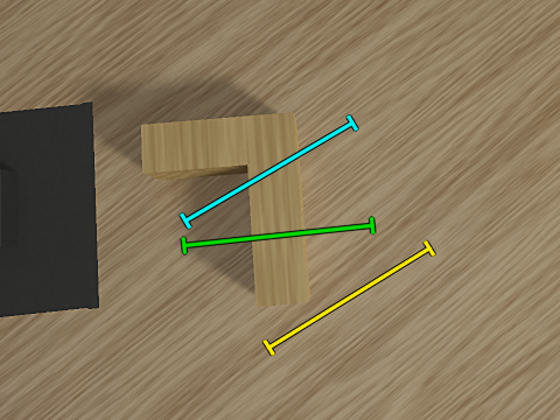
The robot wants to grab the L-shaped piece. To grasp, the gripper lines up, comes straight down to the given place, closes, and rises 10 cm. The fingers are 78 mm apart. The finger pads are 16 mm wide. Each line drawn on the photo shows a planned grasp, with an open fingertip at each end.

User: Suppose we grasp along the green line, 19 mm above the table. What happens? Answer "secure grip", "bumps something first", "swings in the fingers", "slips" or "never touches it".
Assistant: secure grip
